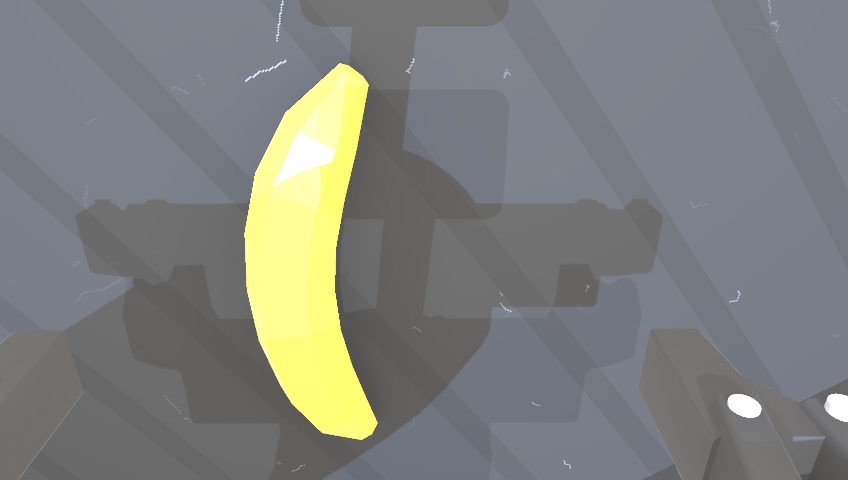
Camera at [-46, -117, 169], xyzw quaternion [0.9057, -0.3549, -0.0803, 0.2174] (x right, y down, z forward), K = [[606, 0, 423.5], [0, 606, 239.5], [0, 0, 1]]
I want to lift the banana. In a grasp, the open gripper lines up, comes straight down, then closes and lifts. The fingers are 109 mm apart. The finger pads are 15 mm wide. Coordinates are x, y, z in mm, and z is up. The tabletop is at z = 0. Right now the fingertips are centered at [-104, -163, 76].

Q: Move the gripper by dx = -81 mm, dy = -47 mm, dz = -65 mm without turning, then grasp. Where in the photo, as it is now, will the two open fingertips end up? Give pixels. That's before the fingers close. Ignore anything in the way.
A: [154, 450] and [463, 448]

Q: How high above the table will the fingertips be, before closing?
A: 11 mm

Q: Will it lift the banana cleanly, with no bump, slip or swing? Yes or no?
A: No
